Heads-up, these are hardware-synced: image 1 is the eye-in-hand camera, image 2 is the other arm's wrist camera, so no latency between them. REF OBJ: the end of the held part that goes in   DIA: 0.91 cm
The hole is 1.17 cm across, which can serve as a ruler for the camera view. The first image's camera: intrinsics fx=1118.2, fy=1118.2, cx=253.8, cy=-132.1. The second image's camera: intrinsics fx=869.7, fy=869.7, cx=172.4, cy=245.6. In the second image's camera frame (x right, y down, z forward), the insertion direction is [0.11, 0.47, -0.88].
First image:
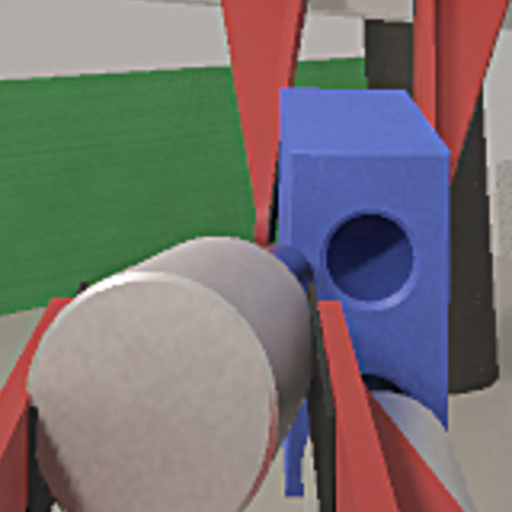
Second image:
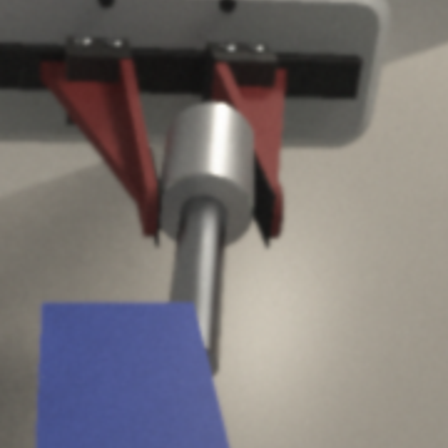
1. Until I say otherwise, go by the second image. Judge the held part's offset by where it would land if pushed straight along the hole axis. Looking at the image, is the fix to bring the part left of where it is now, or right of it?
The fix is to bring it left.

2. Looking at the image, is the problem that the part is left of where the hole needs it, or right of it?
It's right of it.

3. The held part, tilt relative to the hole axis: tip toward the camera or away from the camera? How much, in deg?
10° away

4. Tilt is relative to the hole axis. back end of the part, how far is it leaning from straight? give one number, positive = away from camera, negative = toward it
-10°

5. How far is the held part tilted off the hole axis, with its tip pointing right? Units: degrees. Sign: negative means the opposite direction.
-12

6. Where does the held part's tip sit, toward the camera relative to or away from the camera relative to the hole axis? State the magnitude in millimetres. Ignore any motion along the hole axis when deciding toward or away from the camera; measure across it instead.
3.0 mm away
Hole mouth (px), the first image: (370, 260)
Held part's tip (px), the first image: (279, 281)
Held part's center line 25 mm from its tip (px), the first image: (244, 315)
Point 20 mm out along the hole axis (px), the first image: (389, 320)
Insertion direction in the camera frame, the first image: [-0.01, 0.01, 1.00]
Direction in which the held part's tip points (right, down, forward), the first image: [0.17, 0.21, 0.96]
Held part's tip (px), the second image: (190, 364)
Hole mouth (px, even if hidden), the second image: (113, 383)
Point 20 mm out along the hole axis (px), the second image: (107, 310)
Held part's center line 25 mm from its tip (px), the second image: (199, 260)
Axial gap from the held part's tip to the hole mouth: 5.7 mm
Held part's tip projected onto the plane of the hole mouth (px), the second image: (194, 386)
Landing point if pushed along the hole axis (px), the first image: (277, 266)
